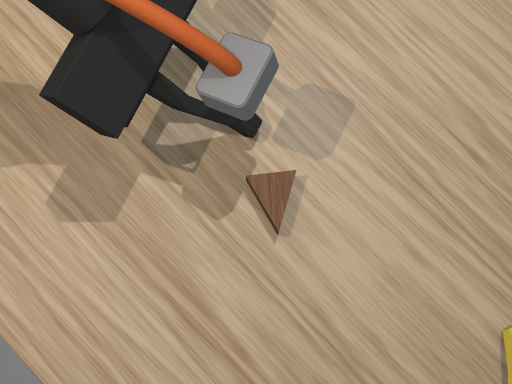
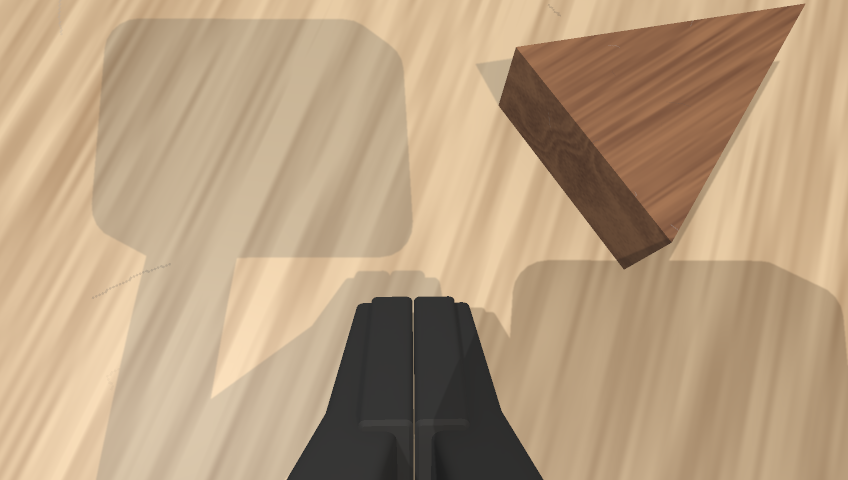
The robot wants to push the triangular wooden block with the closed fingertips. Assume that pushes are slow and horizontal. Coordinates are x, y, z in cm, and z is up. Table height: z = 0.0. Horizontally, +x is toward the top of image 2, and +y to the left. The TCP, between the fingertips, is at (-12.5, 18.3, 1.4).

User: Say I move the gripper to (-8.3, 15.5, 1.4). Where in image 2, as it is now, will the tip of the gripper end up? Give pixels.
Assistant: (564, 104)

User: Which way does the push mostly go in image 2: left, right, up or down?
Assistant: up

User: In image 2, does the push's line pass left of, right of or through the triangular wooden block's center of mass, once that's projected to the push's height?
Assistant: Left of it

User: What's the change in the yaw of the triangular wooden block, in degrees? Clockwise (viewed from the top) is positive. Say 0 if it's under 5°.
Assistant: 23

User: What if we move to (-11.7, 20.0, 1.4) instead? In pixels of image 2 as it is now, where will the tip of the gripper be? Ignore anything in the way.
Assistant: (313, 283)

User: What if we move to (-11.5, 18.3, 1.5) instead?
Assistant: (413, 268)
